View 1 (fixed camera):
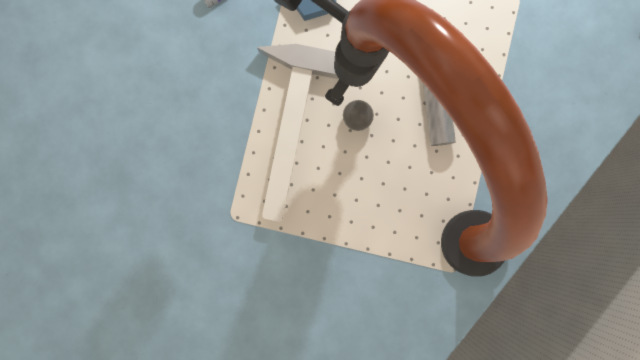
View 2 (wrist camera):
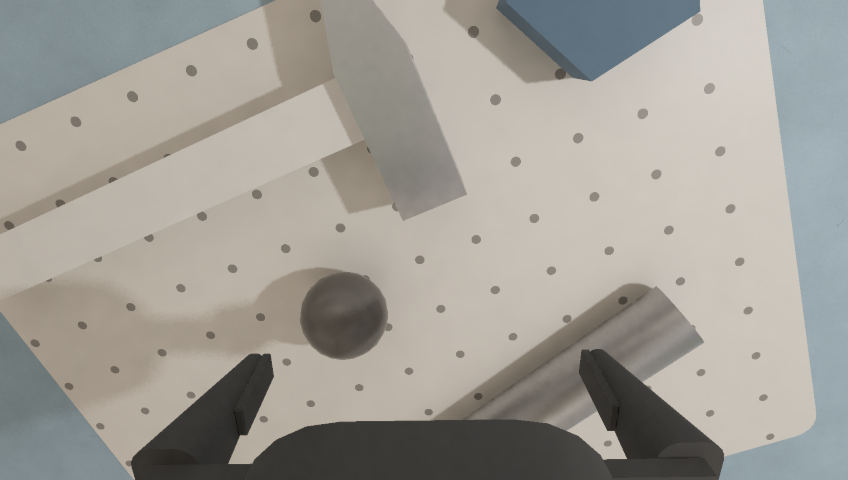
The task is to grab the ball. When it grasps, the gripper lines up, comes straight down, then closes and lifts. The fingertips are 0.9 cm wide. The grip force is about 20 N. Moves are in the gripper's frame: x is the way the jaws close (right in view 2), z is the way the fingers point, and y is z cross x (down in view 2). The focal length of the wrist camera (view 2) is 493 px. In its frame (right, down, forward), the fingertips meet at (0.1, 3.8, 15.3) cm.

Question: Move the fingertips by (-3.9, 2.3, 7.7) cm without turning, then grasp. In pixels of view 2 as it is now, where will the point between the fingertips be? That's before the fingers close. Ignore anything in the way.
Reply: (343, 309)

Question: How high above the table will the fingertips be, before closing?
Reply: 2.7 cm

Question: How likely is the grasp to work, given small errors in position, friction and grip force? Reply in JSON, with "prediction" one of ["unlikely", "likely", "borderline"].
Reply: {"prediction": "borderline"}

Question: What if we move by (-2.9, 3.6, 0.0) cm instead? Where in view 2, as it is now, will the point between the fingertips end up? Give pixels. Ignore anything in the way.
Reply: (340, 454)

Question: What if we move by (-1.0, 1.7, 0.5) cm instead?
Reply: (397, 396)

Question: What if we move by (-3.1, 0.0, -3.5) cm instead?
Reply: (300, 450)
